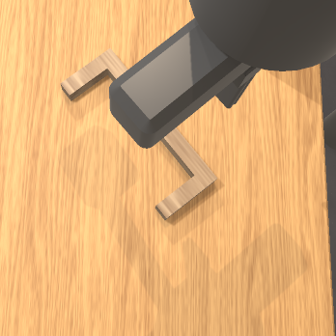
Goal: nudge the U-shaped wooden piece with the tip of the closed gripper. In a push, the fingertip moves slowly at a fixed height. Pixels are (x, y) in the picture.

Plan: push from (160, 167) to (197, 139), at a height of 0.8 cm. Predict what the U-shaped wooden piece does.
It slides, and turns counterclockwise by about 15° (seen from above).
